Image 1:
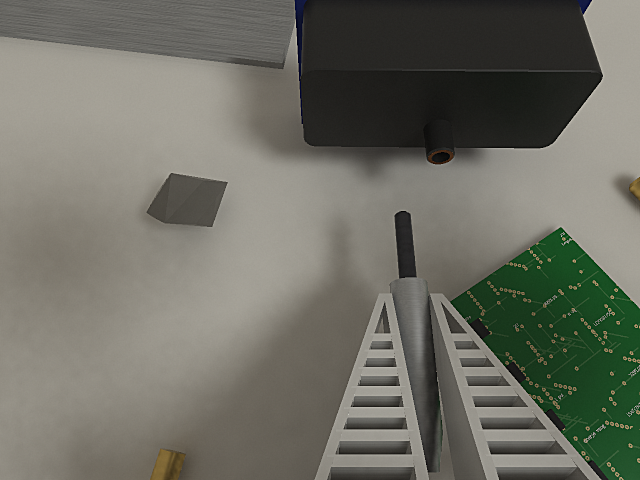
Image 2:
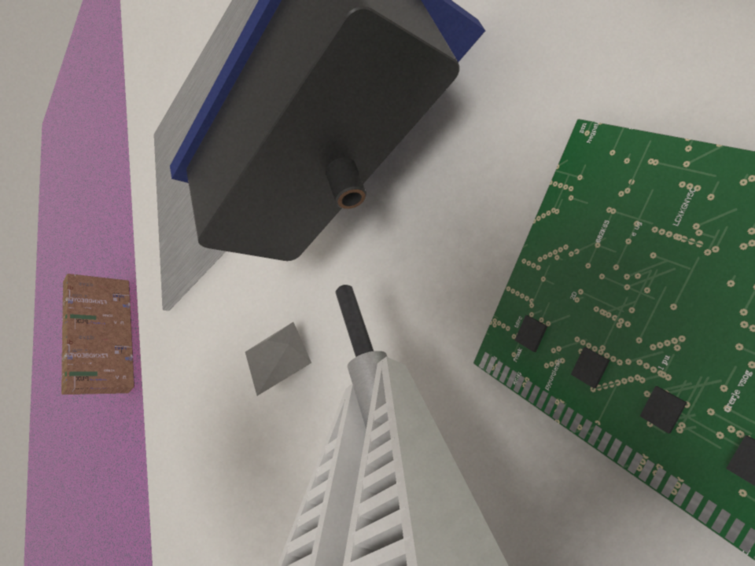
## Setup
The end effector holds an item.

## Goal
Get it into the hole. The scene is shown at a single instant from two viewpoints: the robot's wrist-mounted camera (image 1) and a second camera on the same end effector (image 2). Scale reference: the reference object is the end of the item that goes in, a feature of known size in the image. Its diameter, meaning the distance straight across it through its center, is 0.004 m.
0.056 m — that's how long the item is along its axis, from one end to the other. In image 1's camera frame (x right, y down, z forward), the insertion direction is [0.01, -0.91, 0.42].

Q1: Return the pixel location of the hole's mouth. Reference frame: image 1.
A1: (440, 157)

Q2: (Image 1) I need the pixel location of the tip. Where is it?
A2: (402, 213)

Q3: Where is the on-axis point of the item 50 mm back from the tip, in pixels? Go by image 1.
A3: (421, 437)

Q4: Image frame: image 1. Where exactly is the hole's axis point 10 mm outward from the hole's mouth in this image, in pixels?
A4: (444, 190)

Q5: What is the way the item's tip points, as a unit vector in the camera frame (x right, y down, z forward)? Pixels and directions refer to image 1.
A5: [0.00, -0.91, 0.42]

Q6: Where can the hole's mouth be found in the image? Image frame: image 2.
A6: (351, 199)

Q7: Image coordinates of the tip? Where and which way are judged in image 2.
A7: (343, 288)

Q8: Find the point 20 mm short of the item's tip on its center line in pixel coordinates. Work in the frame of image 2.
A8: (369, 369)

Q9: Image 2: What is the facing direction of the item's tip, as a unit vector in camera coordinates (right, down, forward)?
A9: [-0.30, -0.82, 0.49]

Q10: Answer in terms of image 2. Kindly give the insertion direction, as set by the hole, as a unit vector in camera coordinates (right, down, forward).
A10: [-0.30, -0.83, 0.48]

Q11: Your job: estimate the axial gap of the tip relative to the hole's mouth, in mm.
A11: 17 mm

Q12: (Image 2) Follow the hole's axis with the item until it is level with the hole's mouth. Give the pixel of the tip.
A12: (324, 229)

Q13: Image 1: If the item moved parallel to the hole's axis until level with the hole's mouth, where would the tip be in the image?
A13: (398, 156)

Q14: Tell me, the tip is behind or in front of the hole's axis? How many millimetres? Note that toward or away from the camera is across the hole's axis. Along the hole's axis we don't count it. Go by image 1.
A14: In front, 3 mm

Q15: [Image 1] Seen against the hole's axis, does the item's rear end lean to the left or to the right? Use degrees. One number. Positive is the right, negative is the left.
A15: 0.6

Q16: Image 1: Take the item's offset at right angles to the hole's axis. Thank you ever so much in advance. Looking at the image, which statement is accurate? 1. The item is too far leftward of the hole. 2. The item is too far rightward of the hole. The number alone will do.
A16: 1
